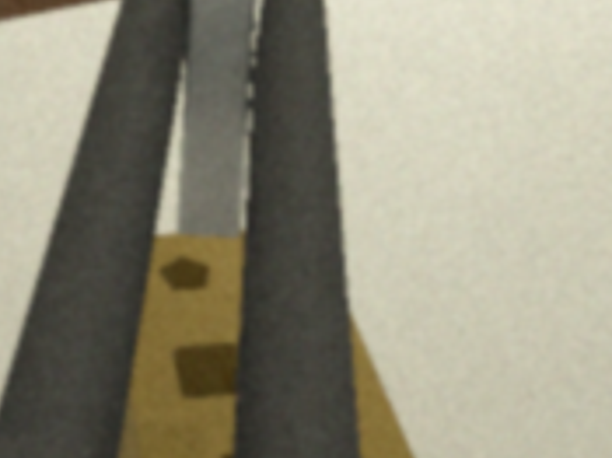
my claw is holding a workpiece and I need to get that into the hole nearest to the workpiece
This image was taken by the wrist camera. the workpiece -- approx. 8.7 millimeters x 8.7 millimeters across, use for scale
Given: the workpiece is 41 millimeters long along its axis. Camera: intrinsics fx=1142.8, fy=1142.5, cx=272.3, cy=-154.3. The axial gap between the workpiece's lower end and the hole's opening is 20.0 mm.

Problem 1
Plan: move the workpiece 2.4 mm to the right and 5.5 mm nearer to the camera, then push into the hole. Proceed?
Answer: Not yet. Tilt the workpiece's back end 3° to the right and 7° nearer to the camera, pivoting on its bottom. Roll it 15° anticlockwise, as seen from its back end. Then make that move, and guide it straight in.

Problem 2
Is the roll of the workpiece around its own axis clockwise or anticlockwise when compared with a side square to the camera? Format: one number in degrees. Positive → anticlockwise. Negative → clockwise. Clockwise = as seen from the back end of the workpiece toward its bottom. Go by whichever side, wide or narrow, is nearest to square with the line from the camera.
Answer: -1

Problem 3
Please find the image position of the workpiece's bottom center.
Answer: [209, 220]

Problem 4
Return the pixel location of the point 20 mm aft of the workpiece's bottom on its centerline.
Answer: [218, 82]

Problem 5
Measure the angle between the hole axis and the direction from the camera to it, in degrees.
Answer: 47

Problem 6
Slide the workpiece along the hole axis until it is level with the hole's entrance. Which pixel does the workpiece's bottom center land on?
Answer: [196, 338]

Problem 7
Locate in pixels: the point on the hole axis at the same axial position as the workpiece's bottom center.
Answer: [224, 248]
